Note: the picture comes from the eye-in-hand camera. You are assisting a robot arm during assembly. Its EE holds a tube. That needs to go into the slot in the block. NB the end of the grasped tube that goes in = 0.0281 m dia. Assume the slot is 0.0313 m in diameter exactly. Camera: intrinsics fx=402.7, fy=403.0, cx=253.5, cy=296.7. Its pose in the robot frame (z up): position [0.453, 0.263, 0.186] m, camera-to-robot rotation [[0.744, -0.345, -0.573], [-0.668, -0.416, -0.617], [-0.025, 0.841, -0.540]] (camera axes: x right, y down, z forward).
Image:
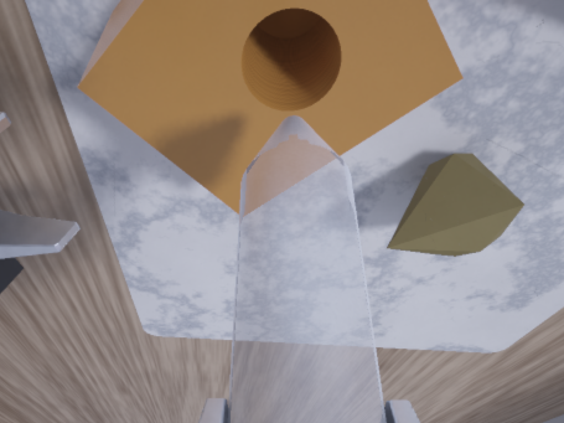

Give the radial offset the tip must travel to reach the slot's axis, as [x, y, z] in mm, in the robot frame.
[2.6, 3.3, 0.0]
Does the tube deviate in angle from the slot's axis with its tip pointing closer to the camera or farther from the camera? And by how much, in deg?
closer, 2 degrees
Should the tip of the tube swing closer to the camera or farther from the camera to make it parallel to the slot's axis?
farther
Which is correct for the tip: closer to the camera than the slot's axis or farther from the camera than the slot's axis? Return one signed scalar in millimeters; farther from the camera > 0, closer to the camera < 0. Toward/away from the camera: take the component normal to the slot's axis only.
4.2
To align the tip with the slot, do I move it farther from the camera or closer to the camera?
closer
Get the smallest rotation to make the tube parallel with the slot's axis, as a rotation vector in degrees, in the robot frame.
[-1, 1, 0]
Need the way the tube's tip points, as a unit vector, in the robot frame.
[0.02, 0.02, -1.00]
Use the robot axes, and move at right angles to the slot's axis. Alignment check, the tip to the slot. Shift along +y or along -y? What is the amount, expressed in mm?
+y, 3.3 mm
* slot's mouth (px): (290, 64)
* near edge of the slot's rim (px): (288, 8)
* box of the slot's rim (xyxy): [241, 8, 341, 111]
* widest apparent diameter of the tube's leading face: 25 px
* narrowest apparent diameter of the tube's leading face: 21 px
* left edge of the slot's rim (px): (241, 70)
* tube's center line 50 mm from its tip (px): (298, 268)
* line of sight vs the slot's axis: 27 degrees
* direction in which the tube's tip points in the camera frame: [0.02, -0.86, 0.52]
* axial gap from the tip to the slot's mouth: 25.4 mm
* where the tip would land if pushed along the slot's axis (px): (290, 78)
